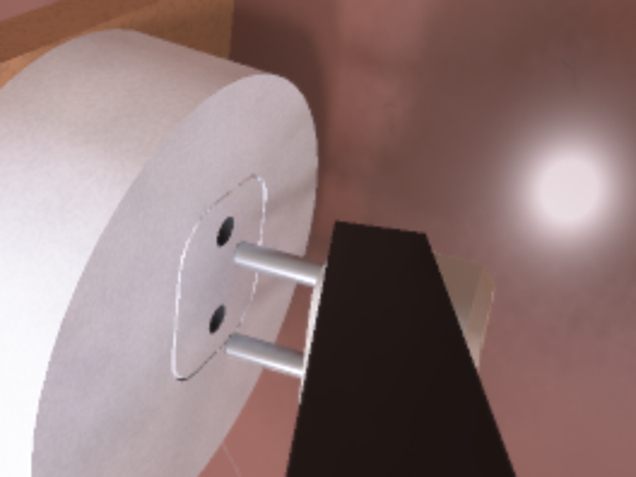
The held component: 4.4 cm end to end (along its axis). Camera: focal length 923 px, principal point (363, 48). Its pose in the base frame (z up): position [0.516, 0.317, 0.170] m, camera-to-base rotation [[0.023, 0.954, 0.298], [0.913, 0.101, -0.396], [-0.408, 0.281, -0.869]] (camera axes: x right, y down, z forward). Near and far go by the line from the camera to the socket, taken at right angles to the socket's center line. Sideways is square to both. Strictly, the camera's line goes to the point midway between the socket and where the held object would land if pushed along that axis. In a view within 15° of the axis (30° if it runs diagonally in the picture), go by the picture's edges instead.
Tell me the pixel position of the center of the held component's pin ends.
(232, 298)
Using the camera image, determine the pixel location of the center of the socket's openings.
(221, 276)
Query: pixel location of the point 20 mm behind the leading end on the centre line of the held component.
(341, 329)
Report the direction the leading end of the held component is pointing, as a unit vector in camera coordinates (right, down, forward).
[-0.96, -0.21, 0.21]
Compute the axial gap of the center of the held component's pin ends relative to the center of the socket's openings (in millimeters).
5.0 mm
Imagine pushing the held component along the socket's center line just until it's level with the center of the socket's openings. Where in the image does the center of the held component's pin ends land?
(208, 288)
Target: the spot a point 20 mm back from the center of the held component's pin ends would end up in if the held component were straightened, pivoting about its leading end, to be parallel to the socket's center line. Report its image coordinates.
(334, 341)
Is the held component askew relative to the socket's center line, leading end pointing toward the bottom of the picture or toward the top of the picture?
Down
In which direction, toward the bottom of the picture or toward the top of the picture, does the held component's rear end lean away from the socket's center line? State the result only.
Up
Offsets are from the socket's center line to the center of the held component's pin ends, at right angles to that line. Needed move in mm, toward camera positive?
-3.2 mm
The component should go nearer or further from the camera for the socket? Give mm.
Further, 3.2 mm.
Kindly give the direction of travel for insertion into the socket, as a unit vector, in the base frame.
[-0.17, -0.98, 0.00]
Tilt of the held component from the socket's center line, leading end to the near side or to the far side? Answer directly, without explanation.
Near side
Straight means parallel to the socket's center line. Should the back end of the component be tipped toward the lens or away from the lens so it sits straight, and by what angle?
Toward the lens, 6°
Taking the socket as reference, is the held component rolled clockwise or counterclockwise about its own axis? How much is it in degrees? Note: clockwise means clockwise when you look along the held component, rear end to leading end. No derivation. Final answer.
Clockwise, 1 deg
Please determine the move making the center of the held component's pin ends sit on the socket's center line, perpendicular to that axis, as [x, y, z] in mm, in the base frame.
[-0.1, 0.0, -4.3]
